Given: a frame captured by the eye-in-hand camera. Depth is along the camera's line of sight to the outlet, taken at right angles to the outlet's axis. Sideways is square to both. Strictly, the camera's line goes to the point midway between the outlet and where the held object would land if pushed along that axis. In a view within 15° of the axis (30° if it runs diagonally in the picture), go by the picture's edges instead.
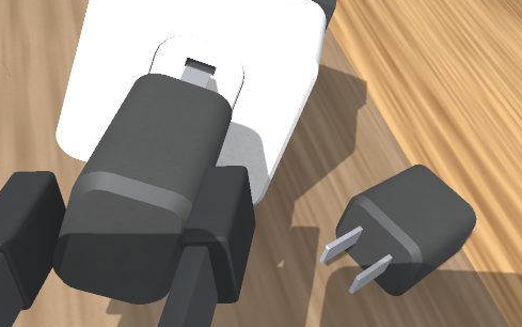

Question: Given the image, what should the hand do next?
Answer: It's lined up and straight, so slide it straight in.
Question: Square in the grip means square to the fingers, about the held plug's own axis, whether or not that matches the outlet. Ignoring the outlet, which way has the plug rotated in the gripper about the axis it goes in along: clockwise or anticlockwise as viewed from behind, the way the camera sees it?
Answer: clockwise
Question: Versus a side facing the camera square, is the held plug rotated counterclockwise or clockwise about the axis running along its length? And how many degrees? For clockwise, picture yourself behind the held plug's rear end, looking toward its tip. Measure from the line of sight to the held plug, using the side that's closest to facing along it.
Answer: 4 deg counterclockwise
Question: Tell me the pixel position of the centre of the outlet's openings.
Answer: [193, 86]
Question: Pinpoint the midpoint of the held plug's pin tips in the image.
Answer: [191, 91]
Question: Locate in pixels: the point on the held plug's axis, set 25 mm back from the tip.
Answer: [164, 151]
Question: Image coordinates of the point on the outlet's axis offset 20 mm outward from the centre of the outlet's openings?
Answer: [172, 132]
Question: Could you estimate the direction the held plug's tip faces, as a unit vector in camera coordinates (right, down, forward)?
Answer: [-0.03, -0.49, 0.87]
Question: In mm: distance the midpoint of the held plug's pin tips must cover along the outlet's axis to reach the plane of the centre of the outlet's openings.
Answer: 2.4 mm
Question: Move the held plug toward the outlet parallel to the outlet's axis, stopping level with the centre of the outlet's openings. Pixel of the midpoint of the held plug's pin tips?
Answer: [193, 86]
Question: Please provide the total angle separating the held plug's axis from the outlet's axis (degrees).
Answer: 0
